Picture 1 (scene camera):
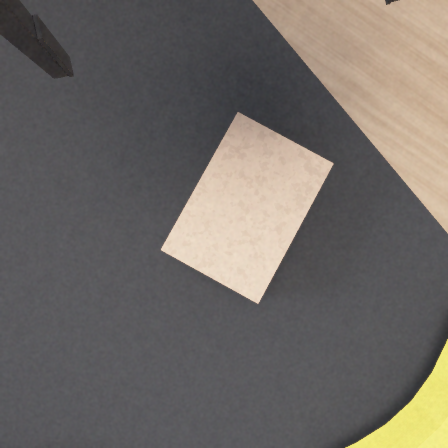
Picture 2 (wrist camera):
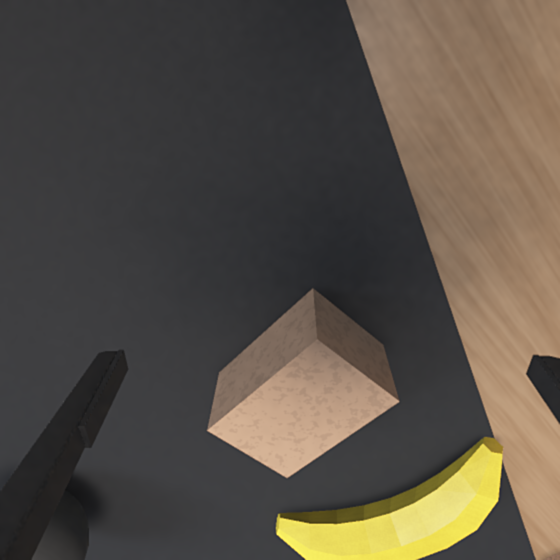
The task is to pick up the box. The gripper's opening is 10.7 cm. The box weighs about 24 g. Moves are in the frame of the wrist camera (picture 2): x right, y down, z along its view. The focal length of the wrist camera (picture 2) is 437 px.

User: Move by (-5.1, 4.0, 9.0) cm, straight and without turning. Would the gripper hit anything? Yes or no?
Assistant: Yes

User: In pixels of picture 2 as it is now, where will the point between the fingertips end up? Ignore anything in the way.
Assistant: (197, 409)
